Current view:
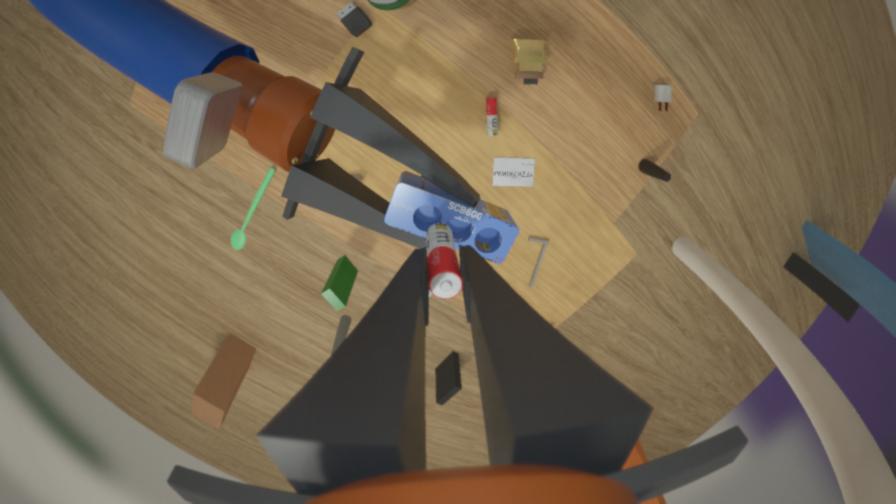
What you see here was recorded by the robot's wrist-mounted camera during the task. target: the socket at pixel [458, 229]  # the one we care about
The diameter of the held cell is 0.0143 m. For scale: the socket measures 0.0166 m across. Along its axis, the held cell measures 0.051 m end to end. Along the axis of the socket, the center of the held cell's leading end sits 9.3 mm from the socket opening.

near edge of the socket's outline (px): [457, 216]
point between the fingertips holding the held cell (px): [443, 263]
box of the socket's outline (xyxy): [444, 216, 472, 242]
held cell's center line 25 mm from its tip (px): [442, 256]
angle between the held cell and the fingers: 5.9 degrees
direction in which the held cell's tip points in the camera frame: [-0.08, -0.47, 0.88]
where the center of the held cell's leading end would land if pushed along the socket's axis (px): [438, 228]
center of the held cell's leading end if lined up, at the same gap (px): [459, 236]
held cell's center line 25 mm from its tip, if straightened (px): [440, 255]
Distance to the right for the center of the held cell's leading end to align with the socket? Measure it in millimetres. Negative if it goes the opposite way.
11
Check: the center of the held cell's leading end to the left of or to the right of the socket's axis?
left
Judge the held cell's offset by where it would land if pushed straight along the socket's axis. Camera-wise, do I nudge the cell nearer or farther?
farther
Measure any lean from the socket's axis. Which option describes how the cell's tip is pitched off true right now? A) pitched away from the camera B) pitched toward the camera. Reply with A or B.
B
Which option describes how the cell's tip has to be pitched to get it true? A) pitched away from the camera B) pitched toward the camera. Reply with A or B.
A
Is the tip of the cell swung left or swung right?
It's swung left.
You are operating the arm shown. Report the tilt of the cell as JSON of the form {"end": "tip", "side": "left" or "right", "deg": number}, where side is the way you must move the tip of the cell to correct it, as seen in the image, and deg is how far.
{"end": "tip", "side": "right", "deg": 1.8}
